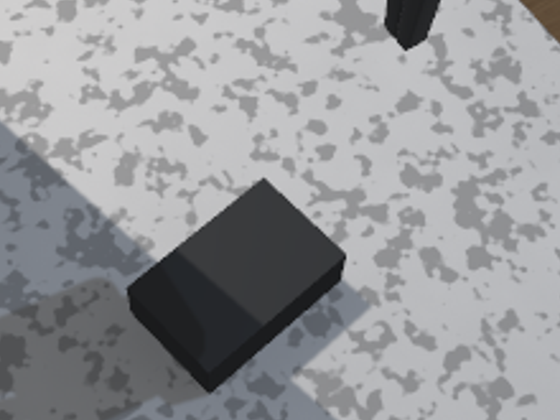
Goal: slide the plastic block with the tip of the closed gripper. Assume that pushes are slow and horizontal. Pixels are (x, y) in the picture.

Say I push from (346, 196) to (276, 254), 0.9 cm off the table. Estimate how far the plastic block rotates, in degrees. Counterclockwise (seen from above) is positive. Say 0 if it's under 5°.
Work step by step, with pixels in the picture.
In the picture, it goes mostly left.
The center of mass is at (237, 284).
The push's line passes through the center of mass.
Pushing left, through the center of mass, slides it with almost no turn.
Answer: 0
